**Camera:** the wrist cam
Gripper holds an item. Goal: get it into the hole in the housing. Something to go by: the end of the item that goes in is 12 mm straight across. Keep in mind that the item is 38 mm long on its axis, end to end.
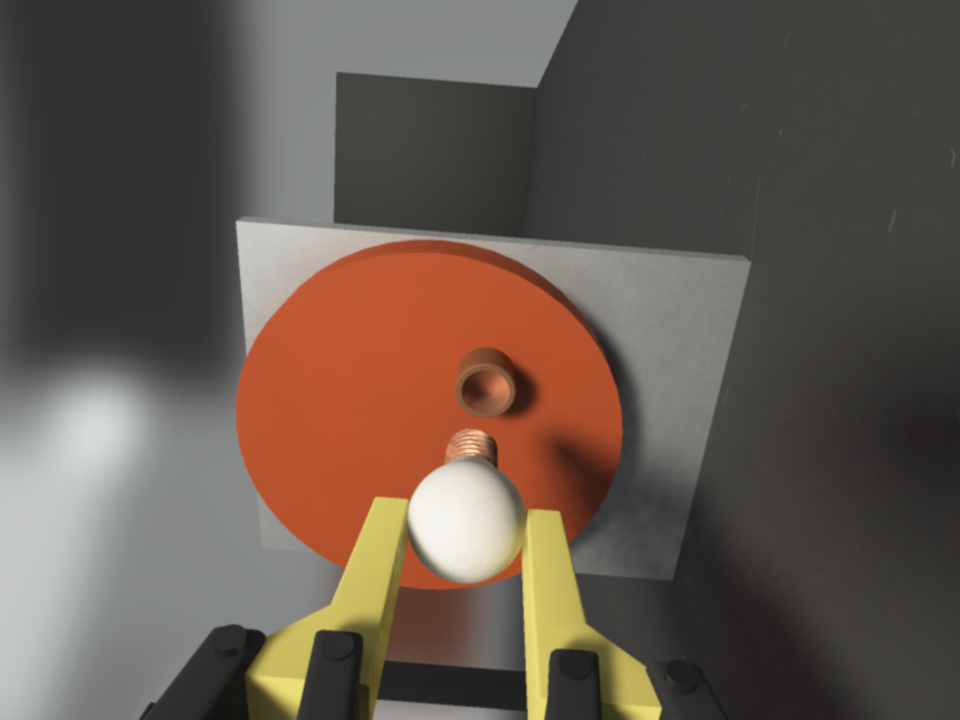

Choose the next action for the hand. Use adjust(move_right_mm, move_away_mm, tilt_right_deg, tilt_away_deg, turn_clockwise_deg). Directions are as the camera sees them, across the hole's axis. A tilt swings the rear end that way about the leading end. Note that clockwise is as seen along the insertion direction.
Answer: adjust(2.3, -2.1, 0, 0, 0)
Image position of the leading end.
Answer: [472, 449]
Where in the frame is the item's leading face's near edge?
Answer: [473, 427]
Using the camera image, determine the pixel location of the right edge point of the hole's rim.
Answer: [509, 393]
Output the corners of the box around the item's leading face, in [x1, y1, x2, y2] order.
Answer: [447, 427, 497, 470]
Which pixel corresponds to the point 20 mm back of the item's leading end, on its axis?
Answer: [468, 501]
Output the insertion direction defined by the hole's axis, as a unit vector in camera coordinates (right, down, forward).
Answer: [0.03, -0.41, 0.91]
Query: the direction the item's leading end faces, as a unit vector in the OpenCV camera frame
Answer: [0.03, -0.41, 0.91]
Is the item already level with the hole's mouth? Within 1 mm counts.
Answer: no
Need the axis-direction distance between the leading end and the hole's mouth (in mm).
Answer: 25
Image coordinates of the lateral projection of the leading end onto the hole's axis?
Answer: [482, 442]
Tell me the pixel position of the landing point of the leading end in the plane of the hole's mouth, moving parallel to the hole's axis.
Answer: [476, 398]
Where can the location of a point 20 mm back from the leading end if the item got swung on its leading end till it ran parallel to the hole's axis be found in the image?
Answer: [468, 501]
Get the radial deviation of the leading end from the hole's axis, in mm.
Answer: 3
